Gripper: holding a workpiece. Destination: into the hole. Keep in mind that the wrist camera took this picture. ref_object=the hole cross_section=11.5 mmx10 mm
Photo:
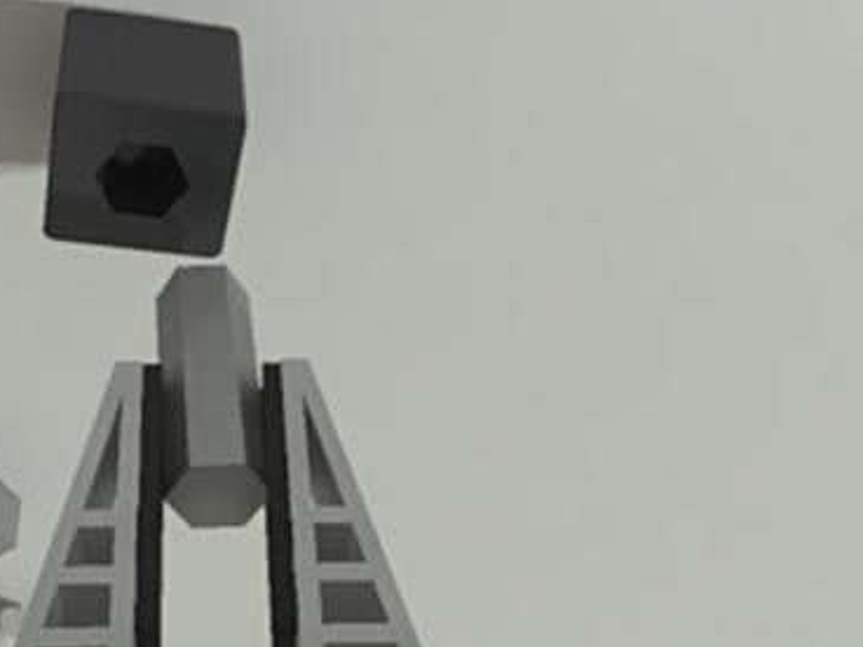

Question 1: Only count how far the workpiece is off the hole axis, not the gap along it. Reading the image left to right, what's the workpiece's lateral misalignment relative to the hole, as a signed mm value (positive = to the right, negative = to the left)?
+7.0 mm
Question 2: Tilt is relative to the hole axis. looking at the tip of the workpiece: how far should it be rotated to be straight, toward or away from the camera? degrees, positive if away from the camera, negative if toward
+3°
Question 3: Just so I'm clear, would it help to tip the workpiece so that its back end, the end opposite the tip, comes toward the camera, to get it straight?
Yes
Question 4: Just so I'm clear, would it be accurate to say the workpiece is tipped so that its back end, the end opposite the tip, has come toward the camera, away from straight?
No
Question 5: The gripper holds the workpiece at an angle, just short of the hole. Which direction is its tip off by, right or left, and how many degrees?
Left, 2 degrees
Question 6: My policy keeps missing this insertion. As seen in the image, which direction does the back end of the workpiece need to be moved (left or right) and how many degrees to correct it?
Left, 2 degrees
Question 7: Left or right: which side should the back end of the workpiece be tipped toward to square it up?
Left
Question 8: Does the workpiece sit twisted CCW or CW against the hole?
It sits twisted 10° CCW.
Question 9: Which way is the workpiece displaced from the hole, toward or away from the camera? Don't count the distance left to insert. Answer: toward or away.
away
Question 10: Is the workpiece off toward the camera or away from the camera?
away from the camera
